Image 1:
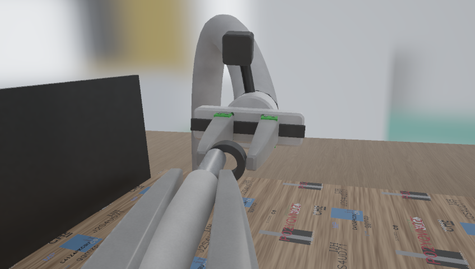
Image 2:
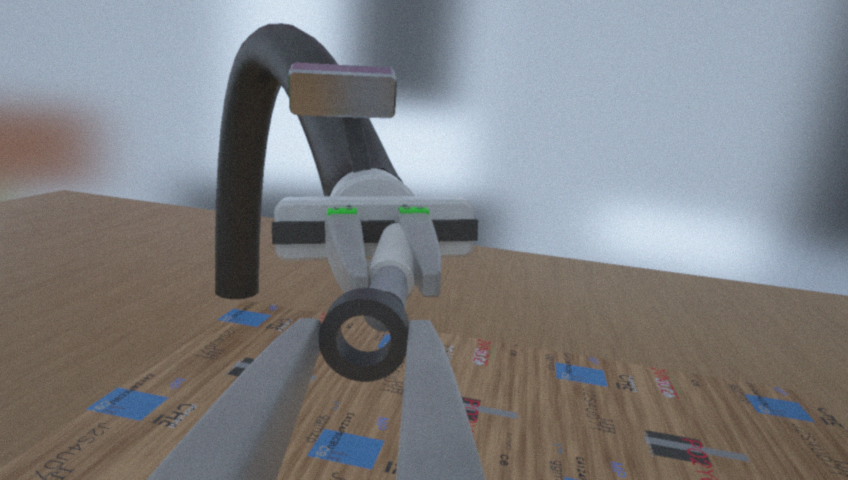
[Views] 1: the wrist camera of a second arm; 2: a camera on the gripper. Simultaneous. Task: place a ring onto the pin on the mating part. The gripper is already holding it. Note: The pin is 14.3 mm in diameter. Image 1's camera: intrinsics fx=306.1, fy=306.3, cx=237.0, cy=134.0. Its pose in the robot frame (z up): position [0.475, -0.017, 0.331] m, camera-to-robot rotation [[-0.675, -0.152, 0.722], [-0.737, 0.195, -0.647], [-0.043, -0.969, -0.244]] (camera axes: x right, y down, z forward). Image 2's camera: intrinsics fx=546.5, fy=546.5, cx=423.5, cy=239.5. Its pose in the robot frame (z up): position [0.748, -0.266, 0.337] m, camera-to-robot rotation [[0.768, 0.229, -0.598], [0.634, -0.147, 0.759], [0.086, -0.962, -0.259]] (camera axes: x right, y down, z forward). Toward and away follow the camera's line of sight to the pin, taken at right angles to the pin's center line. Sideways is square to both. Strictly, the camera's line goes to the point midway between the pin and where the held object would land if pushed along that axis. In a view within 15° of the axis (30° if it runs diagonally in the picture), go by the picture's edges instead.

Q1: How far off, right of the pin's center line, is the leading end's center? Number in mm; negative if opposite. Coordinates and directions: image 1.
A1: 7.0
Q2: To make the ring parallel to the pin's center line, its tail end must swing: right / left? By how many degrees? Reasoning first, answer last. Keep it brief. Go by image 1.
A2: Leading end at (224, 164)
10 mm back along its center line: (227, 159)
If it were straight, that would be at (226, 158)
The difference has a component of 0.6 px right
At about 1.39 px/mm, that's 0.6 / 1.39 = 0.4 mm
Its tail end leans asin(0.4 / 10) = 2° that way, so its leading end points left
So: left, 2°
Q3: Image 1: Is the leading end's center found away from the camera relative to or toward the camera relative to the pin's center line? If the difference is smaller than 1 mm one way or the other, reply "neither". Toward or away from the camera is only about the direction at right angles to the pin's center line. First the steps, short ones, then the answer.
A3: Image 1: leading end at (224, 164), pin at (215, 158)
Image 2: leading end at (367, 327), pin at (383, 311)
Let g be the gap along the axis, d the offset away from image 1's camera, and s the offset to the right in image 1
s ≈ 7.0 mm
In image 1 it looks -1.1 mm out along the axis: 0.44 g - 0.9 d + 0.03 s = -1.1
In image 2 it looks 6.4 mm out along the axis: 0.32 g + 0.79 d + 0.52 s = 6.4
Solving: g = 2.3 mm, d = 2.6 mm
So: away
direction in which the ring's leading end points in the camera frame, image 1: [-0.15, 0.25, -0.96]
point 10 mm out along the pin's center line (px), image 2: (381, 321)
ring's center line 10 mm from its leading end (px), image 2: (363, 340)
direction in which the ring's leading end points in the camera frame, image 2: [0.01, -0.26, 0.97]
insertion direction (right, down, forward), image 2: [-0.01, -0.18, 0.98]
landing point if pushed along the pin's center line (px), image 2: (367, 325)
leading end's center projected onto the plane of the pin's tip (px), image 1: (223, 165)
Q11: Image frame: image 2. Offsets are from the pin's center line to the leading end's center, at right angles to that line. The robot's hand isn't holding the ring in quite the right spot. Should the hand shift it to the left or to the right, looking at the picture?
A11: It should shift it to the right.
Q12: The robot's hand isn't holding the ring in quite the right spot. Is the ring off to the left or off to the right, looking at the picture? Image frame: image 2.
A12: It's off to the left.
